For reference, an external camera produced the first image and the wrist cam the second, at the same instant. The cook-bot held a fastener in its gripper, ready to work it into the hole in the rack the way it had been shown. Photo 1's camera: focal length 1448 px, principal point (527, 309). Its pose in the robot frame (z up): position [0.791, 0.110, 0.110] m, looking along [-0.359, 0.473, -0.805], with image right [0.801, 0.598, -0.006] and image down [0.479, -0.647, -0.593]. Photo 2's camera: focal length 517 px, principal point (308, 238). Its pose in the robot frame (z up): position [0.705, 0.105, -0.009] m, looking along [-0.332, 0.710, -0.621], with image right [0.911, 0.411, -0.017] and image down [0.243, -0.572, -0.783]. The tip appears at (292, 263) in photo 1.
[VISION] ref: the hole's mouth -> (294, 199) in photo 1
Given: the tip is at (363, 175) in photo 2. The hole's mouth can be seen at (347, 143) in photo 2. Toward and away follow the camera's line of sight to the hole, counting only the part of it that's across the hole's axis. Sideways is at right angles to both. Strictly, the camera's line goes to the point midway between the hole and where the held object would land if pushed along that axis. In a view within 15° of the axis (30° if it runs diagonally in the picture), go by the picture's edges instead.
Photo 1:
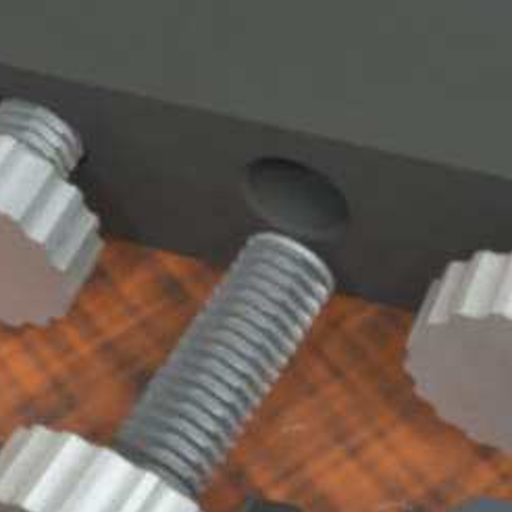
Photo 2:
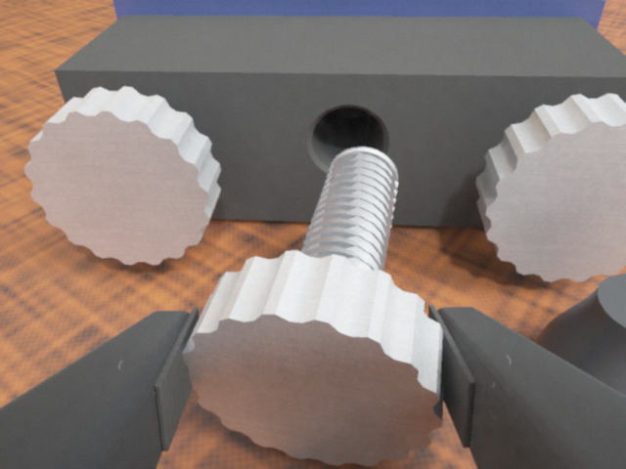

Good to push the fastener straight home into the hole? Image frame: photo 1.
No. Swing the fastener's tail end 6° to the right and 7° toward the viewer, pivoting on its tip. Move the fastener 4.4 mm to the left. Then slide it straight in.
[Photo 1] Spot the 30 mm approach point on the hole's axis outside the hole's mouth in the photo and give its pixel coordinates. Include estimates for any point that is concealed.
(218, 344)
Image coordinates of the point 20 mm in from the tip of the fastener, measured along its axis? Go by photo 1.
(226, 362)
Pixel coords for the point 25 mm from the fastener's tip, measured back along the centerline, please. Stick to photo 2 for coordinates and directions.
(344, 250)
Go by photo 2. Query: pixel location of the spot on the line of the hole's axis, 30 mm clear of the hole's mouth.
(344, 216)
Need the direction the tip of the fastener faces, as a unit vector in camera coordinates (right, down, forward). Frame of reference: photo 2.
[0.22, -0.66, 0.72]
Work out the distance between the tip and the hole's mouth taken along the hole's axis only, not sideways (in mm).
11.0
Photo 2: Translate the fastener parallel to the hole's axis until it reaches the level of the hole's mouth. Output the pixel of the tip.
(363, 151)
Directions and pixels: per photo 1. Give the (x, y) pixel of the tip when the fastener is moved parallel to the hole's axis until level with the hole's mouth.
(318, 213)
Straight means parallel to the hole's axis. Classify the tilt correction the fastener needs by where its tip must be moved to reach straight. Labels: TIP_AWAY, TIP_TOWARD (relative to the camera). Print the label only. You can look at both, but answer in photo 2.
TIP_AWAY
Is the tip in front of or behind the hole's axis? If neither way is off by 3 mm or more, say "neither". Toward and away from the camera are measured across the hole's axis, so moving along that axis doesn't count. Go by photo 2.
neither
